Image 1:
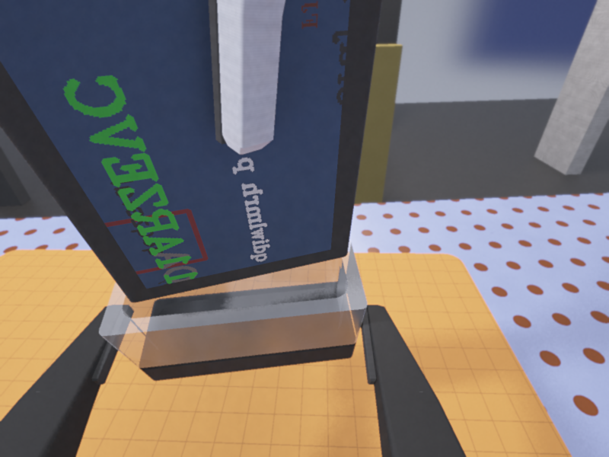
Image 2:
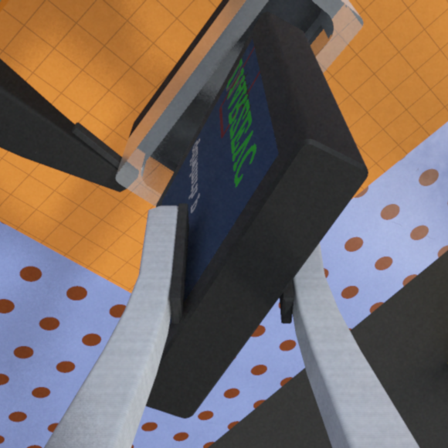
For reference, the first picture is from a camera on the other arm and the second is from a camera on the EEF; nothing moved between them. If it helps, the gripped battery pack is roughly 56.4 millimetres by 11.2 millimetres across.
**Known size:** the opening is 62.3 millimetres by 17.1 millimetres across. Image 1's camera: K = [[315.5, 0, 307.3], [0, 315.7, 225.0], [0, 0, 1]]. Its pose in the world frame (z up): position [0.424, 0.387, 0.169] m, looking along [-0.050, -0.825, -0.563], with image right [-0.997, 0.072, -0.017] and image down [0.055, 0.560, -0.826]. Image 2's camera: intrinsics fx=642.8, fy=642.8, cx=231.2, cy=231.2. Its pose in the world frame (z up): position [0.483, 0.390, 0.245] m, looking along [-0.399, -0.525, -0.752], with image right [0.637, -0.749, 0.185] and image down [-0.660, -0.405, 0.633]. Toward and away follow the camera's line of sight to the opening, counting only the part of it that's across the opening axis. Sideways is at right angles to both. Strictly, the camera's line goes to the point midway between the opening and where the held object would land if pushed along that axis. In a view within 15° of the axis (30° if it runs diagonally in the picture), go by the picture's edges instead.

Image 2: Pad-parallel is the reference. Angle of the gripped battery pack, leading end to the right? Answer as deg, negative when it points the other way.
-2
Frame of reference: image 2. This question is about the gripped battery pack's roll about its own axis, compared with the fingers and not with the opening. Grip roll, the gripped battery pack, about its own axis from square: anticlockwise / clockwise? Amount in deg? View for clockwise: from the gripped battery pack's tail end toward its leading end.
29° clockwise
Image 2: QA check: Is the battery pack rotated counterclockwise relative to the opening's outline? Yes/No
Yes
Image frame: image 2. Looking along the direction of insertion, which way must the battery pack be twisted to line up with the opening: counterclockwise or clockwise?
clockwise
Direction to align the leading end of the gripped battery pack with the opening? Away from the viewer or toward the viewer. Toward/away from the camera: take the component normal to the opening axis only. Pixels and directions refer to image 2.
toward
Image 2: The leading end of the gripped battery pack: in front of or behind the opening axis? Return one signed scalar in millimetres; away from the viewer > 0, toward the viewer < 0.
2.1
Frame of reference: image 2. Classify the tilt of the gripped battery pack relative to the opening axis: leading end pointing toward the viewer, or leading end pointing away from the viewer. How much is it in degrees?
2° toward
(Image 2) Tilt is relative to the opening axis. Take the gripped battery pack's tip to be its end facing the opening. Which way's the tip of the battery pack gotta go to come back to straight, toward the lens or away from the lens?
Away
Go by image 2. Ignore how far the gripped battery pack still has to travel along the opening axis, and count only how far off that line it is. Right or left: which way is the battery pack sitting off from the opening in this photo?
left
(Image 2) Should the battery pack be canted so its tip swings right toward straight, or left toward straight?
Right
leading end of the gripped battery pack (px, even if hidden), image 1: [243, 263]
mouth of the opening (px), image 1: [238, 280]
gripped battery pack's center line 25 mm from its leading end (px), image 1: [226, 190]
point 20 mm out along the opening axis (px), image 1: [225, 236]
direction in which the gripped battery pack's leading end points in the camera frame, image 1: [0.00, 0.71, 0.71]
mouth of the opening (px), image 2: [231, 106]
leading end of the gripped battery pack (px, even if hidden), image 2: [225, 126]
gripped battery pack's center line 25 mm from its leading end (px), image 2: [228, 176]
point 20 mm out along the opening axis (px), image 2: [231, 138]
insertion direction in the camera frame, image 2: [-0.01, -0.52, 0.85]
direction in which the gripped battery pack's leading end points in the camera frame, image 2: [-0.04, -0.55, 0.84]
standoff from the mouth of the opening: 8.3 mm
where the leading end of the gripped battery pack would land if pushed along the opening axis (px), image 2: [225, 114]
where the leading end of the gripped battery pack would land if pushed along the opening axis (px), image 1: [248, 280]
